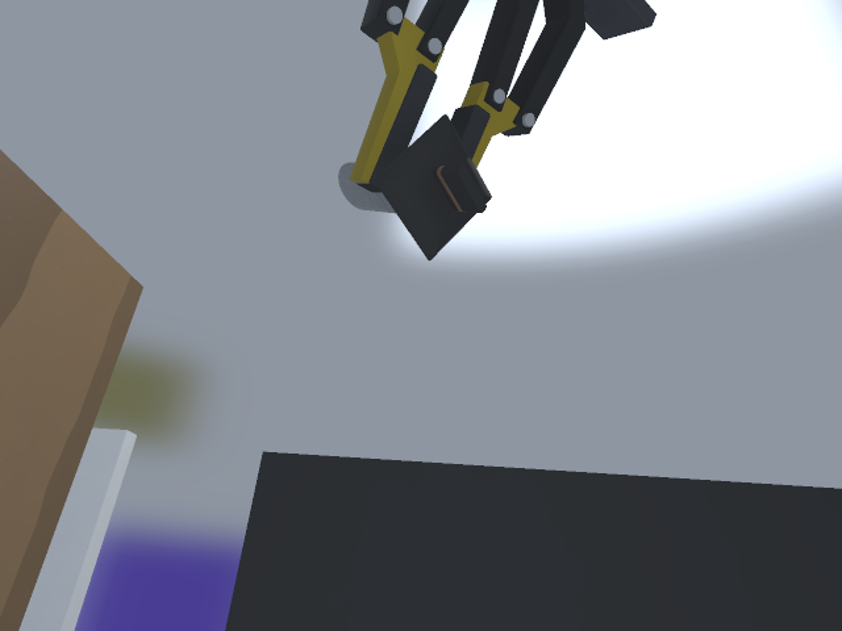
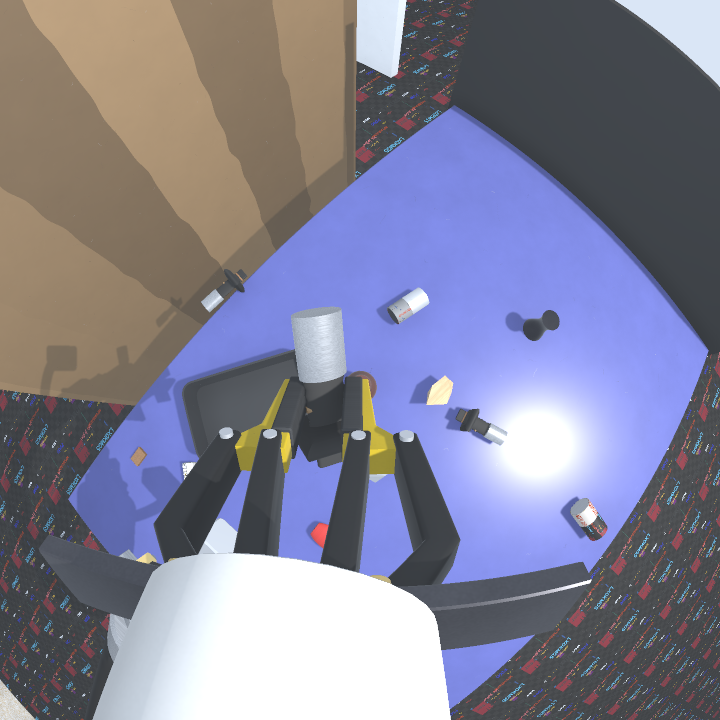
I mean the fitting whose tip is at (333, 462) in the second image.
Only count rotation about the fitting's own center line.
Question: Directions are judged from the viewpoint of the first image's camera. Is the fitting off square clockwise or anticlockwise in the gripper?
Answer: clockwise

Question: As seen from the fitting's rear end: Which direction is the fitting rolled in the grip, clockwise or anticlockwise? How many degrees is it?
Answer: 25.7 degrees anticlockwise

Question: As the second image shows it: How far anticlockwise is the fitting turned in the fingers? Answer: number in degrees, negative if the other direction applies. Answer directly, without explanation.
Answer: +25.7

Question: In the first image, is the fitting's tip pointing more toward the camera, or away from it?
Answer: toward
